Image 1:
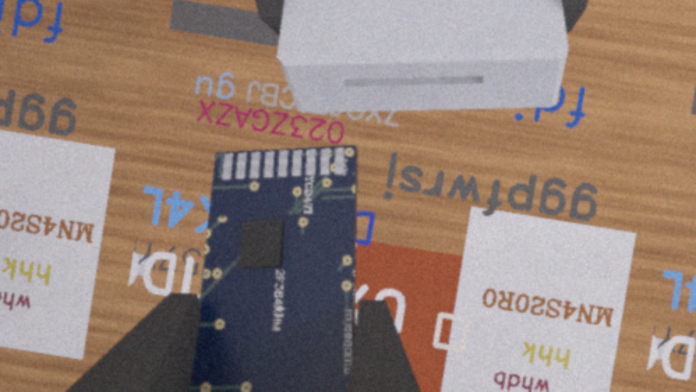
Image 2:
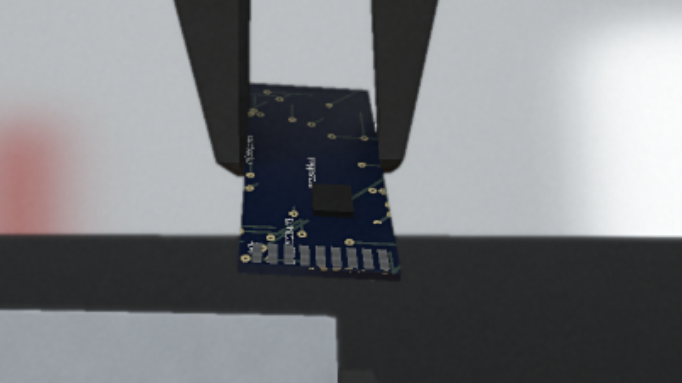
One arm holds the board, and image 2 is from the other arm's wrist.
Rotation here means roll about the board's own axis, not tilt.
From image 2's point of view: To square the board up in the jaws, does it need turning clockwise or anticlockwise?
anticlockwise
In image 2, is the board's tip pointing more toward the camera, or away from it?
toward
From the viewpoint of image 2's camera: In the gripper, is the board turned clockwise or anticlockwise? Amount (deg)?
7.5° clockwise
